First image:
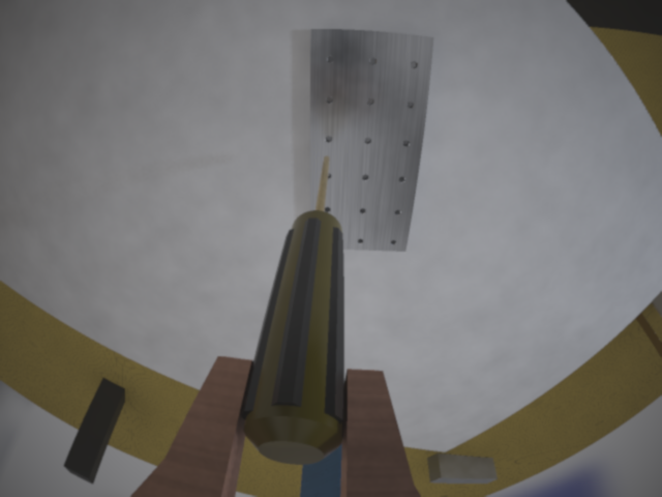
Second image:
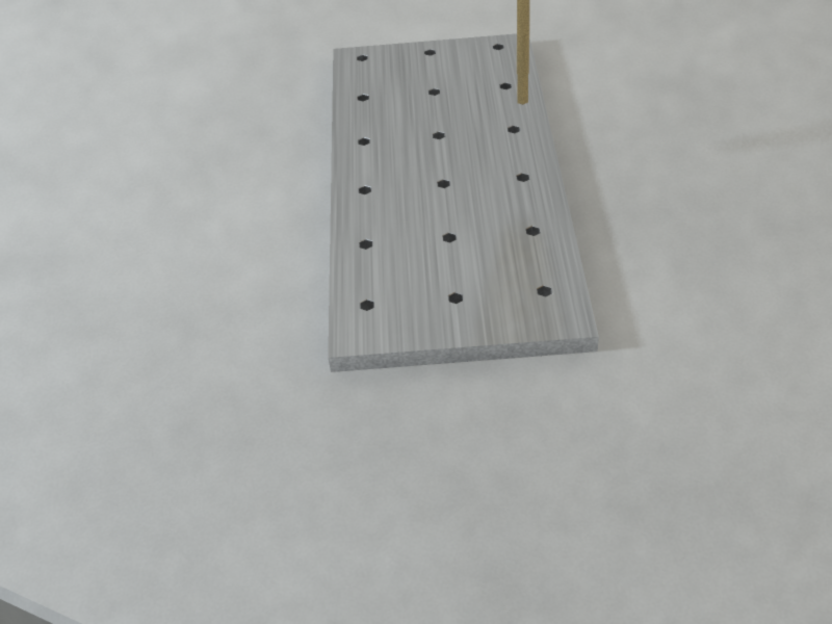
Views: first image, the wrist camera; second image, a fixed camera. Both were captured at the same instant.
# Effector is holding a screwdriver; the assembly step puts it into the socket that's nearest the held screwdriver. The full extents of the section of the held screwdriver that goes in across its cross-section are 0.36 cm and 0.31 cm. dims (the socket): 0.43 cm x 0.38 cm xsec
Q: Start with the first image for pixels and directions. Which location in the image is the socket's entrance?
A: [328, 139]

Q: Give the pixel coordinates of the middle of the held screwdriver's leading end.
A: [326, 158]

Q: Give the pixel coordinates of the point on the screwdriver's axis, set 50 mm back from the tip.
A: [321, 193]

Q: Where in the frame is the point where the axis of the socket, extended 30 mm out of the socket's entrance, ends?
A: [326, 154]

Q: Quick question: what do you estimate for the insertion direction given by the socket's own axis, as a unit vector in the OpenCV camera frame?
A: [0.03, -0.57, 0.82]

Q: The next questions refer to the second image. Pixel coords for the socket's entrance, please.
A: [523, 177]

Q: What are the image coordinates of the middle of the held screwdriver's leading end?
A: [522, 101]

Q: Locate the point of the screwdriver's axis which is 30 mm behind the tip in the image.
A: [523, 10]

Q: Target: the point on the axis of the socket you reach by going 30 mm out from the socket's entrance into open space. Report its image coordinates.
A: [523, 93]

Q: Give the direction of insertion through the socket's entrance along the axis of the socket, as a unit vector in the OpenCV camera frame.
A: [0.07, 0.70, 0.71]

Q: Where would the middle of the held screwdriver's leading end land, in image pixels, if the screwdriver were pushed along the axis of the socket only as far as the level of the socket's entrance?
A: [521, 168]

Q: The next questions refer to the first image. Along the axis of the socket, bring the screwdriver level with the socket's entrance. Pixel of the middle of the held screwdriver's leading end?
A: [328, 145]

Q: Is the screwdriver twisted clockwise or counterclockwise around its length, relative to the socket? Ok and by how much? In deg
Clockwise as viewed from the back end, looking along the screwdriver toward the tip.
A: Unclear from this view: probably between 31° clockwise and 2° counterclockwise. A closer look or another angle would help.

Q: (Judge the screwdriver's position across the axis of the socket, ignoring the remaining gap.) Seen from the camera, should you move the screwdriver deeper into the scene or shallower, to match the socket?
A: Shallower

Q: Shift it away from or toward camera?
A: Toward

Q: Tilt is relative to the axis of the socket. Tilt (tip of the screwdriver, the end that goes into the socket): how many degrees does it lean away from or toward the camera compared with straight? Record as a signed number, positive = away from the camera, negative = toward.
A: 2°

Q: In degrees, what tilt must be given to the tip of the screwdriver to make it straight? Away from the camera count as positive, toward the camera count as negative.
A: -2°
